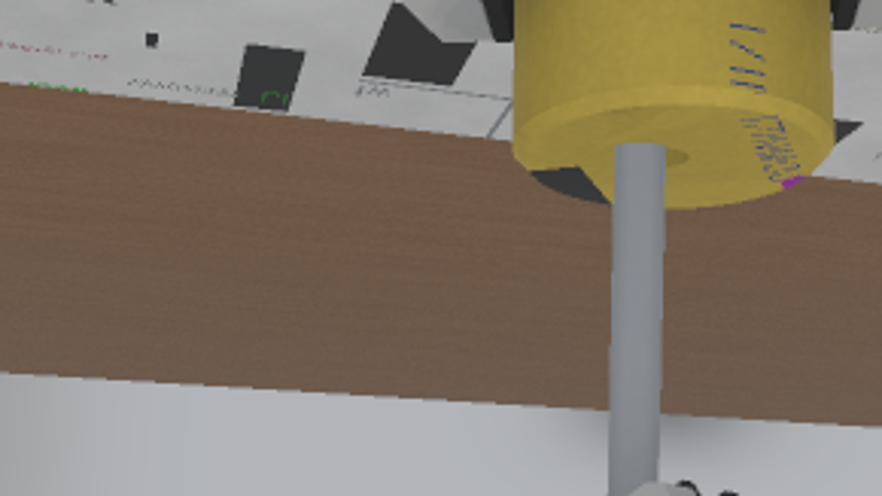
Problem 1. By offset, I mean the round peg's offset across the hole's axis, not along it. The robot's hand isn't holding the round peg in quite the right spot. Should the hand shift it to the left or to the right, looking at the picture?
It should shift it to the right.
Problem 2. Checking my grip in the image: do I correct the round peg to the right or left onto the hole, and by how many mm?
Right, 1.7 mm
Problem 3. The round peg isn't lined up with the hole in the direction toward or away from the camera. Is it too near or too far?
Too near
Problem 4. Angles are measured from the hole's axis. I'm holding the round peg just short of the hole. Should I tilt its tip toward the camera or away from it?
Away from the camera.
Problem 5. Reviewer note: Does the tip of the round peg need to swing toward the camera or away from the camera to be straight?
The tip needs to swing 13° away from the camera.
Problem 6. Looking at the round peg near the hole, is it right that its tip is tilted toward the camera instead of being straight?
Yes
